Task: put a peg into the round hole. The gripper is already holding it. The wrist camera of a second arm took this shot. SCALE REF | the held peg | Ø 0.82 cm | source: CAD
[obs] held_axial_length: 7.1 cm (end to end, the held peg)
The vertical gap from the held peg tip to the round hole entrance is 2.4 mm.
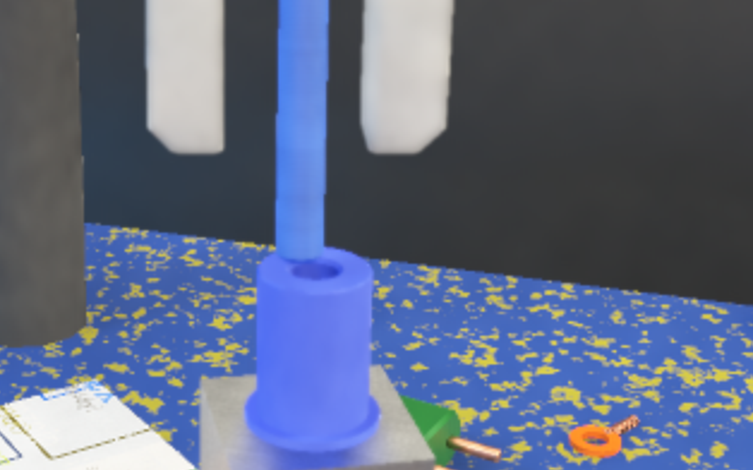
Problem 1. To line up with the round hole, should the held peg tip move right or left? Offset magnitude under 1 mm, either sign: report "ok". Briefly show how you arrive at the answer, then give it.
Bottom at (299, 258), round hole at (314, 268)
Gap along the axis ≈ 2.4 mm
Pushed straight in, it lands at (299, 271)
Its miss has a component of 15.8 px left
Scale that way ≈ 5.8 px/mm
Offset = 15.8 / 5.8 = 2.7 mm
Answer: right
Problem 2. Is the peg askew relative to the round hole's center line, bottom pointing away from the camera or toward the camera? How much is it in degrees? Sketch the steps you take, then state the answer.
If it were straight, the peg would be seen about 67° from end-on
It's seen about 73° from end-on
Its upper end leans 73 - 67 = 6° away from the camera, so its bottom points toward the camera
Answer: 6° toward
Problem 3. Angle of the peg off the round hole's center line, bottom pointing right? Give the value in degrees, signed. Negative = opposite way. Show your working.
Bottom at (299, 258)
30 mm back along its center line: (302, 87)
If it were straight, that would be at (301, 92)
The difference has a component of 0.1 px right
At about 6.01 px/mm, that's 0.1 / 6.01 = 0.0 mm
Its upper end leans asin(0.0 / 30) = 0° that way
Answer: 0
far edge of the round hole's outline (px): (314, 258)
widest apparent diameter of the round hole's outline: 48 px
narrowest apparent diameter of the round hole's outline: 19 px
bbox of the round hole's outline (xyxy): [290, 258, 338, 278]
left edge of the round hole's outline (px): (290, 267)
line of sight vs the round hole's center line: 66°
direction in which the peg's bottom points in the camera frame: [0.00, 0.98, 0.21]
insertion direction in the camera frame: [0.00, 0.95, 0.31]
